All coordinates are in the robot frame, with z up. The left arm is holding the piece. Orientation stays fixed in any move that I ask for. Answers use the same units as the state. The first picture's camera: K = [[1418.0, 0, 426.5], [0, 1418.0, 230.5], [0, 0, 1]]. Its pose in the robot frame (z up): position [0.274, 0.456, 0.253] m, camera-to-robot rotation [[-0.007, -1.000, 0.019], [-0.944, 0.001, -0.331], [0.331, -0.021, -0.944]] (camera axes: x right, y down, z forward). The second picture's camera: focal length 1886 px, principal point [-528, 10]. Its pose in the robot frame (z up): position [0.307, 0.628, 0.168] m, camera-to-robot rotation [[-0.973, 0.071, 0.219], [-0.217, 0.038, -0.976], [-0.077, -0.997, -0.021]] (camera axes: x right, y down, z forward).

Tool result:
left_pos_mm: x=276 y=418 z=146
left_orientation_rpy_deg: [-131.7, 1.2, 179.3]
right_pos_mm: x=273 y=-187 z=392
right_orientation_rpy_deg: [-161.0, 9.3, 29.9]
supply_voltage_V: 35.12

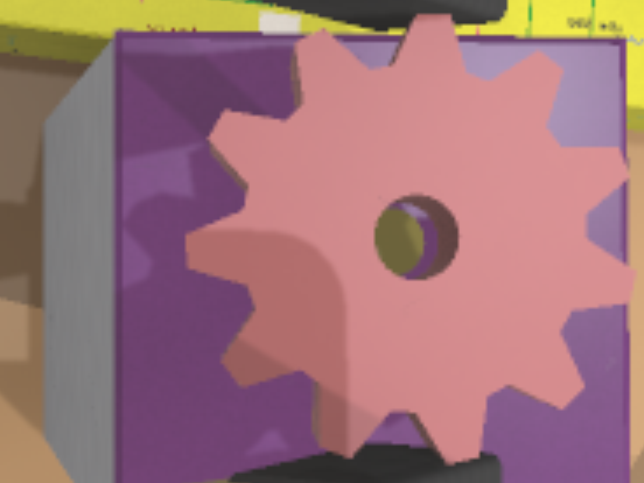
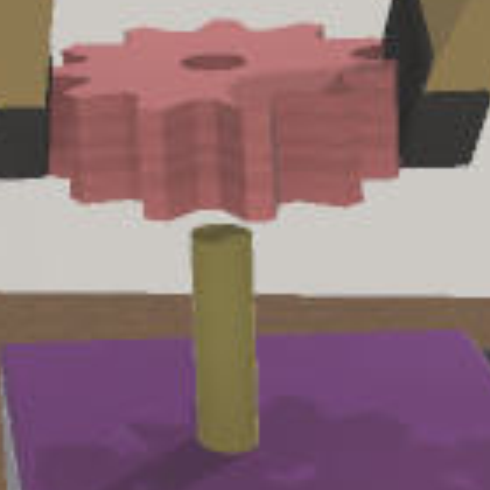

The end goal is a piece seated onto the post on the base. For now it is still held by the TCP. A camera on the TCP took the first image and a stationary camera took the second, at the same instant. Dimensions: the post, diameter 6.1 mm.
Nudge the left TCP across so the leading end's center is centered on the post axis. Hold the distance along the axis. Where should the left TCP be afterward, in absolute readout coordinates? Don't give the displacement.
x=276 y=418 z=146

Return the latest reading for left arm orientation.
[-131.7, 1.2, 179.3]
